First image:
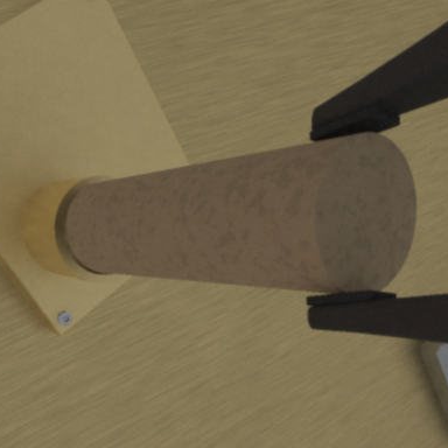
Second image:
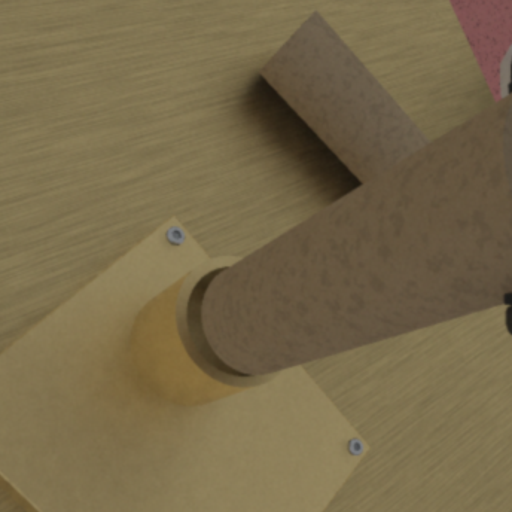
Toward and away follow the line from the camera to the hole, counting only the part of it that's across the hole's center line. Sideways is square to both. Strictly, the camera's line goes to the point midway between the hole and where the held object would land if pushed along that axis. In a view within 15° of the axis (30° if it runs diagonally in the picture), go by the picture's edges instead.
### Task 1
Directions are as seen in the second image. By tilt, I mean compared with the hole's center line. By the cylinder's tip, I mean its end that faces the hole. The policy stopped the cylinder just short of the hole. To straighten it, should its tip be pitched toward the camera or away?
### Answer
Its tip should be pitched toward the camera.

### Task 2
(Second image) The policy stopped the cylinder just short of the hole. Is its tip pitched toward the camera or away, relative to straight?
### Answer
Its tip is pitched away from the camera.

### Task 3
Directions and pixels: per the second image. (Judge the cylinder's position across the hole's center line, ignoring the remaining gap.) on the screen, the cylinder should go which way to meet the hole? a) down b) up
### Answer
b

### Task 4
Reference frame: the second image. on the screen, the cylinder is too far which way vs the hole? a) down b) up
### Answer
a

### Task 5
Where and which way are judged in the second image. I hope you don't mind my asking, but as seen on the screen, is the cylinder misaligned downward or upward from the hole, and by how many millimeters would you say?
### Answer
Downward, 1 mm

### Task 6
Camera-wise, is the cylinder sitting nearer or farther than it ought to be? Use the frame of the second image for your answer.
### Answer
farther

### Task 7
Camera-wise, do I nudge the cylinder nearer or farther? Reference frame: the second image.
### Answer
nearer
